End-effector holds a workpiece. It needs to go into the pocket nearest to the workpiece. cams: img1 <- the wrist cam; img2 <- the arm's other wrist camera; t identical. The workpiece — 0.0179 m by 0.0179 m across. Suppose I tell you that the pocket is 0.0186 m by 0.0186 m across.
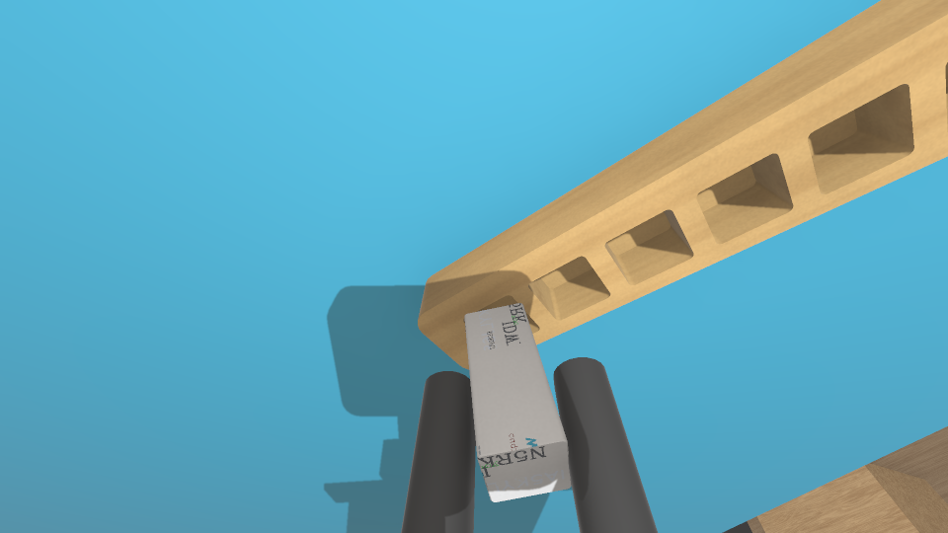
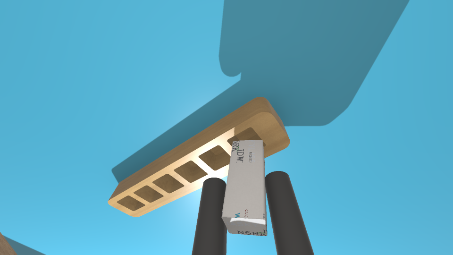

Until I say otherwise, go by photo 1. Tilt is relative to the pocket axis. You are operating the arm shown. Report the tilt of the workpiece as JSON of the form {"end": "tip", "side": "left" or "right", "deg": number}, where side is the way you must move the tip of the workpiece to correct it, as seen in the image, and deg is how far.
{"end": "tip", "side": "right", "deg": 6}

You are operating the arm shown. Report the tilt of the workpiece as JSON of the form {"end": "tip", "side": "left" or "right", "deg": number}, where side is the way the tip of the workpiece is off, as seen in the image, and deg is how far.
{"end": "tip", "side": "left", "deg": 6}

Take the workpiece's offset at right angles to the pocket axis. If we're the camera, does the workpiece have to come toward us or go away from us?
away from us

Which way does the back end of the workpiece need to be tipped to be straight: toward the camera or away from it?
The back end needs to be tipped away from the camera.

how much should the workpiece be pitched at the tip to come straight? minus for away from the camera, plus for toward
+5°

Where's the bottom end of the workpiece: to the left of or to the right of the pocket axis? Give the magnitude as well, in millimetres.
Left, 1.3 mm

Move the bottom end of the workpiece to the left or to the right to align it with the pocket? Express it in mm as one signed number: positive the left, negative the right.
-1.3

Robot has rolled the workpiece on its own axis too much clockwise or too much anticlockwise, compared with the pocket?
clockwise

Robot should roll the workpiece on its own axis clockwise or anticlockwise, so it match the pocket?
anticlockwise
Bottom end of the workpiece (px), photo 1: (497,330)
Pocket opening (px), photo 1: (501,324)
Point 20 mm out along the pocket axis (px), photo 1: (504,376)
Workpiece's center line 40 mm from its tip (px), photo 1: (522,453)
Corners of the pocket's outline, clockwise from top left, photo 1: (461,319), (509,293), (541,329), (494,351)
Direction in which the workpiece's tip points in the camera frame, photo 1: [-0.08, -0.50, 0.86]
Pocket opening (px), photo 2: (246,143)
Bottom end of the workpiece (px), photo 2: (249,150)
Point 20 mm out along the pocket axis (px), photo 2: (248,167)
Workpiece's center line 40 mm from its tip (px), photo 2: (245,216)
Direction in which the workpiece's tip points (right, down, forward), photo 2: [0.14, -0.64, 0.76]
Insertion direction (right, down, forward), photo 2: [0.03, -0.58, 0.82]
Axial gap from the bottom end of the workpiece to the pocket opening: 4.5 mm
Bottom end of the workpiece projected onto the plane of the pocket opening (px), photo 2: (248,145)
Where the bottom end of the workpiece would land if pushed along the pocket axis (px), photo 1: (497,320)

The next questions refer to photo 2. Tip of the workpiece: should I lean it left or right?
Left.

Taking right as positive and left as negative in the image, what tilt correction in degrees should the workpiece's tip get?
-7°
